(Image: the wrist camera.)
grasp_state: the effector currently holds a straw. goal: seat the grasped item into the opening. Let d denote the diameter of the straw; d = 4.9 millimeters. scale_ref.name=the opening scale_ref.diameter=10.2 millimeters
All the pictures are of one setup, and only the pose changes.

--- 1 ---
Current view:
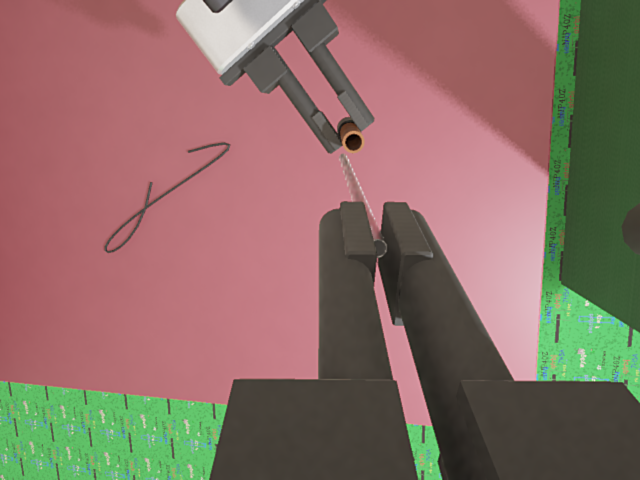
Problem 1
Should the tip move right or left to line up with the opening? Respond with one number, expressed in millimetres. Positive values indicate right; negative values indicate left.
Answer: +6.0
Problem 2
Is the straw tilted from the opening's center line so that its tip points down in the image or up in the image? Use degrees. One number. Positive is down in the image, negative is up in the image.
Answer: +5
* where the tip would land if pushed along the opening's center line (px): (343,157)

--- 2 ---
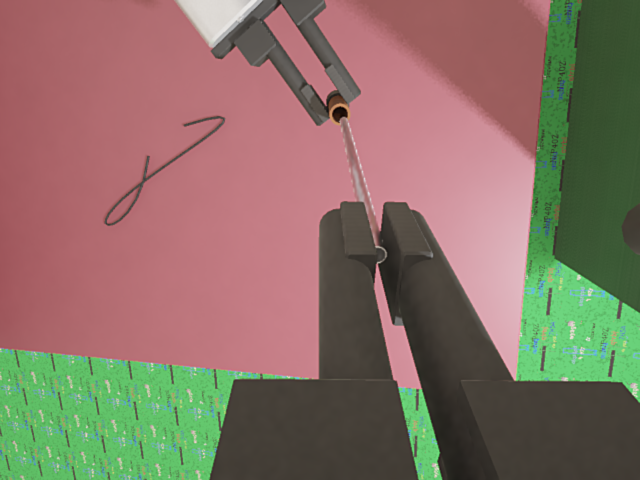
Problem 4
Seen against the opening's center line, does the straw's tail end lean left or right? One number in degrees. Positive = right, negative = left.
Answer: 0
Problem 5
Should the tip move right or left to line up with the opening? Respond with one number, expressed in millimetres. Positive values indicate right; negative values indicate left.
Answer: -1.4
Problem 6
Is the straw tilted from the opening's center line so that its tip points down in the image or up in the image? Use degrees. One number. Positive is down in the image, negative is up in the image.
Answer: 0
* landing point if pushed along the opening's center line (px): (342,115)

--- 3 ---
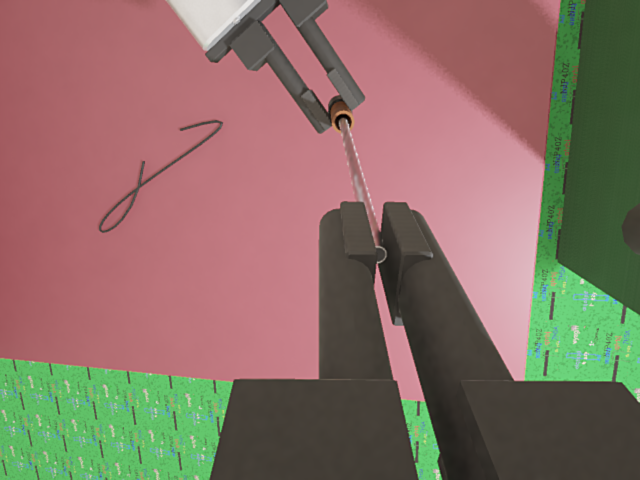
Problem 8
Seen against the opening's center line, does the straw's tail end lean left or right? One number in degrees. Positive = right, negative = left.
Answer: 0
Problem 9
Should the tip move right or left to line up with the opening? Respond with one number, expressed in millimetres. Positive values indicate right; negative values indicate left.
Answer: 0.0
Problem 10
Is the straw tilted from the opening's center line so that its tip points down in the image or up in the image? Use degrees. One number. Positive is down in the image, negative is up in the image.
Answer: 0
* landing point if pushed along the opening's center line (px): (343,122)
